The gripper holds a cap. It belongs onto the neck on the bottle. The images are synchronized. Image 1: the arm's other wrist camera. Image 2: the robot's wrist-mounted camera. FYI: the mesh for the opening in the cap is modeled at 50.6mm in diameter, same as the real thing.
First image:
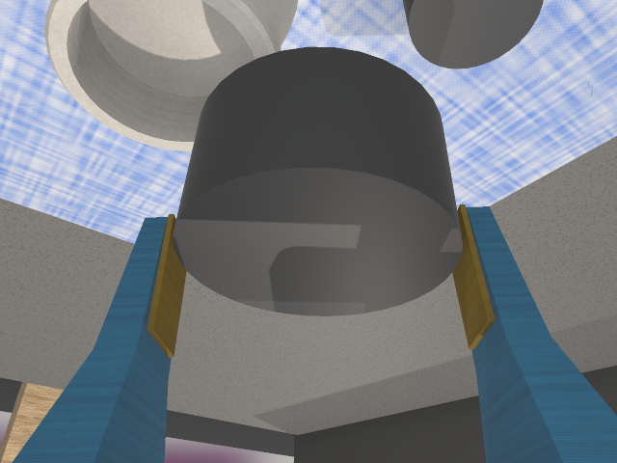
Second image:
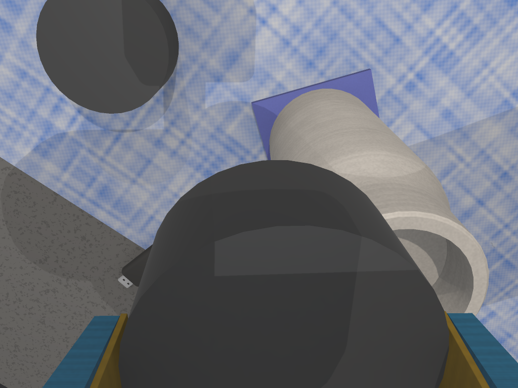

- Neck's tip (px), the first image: (166, 75)
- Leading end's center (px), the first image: (319, 150)
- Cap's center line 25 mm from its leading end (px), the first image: (316, 243)
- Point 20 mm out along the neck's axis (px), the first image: (149, 141)
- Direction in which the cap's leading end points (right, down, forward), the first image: [0.04, -0.84, 0.55]
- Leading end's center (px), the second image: (272, 273)
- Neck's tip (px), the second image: (396, 295)
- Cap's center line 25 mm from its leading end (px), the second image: (284, 354)
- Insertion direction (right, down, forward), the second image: [-0.02, -0.42, 0.91]
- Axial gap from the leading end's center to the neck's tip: 9.8 mm
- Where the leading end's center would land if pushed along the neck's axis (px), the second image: (270, 251)
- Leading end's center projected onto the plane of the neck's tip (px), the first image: (319, 121)

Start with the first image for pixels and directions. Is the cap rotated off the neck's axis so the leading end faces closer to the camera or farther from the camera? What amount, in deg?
Closer, 1 degree

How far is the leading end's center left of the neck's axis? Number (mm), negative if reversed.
-35.4

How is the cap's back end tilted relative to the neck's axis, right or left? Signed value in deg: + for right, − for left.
-2

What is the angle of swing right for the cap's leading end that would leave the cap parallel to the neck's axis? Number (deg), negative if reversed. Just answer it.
-2

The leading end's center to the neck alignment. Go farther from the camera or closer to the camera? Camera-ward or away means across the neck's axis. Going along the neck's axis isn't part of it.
Closer

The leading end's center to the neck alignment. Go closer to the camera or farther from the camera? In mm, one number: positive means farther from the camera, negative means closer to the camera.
-6.7

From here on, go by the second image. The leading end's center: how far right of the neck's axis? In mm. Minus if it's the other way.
-27.3

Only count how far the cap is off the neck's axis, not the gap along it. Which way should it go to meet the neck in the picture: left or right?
Right
